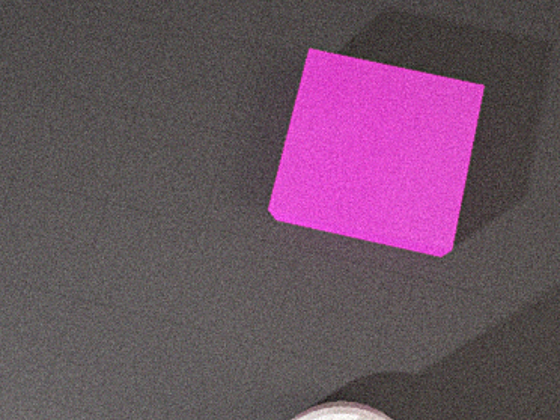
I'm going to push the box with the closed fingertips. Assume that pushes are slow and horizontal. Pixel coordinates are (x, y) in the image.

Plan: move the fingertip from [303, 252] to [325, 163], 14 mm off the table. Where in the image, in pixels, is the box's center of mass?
[376, 154]

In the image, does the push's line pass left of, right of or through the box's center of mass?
Left of it

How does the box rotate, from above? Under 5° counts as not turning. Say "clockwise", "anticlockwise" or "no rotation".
clockwise
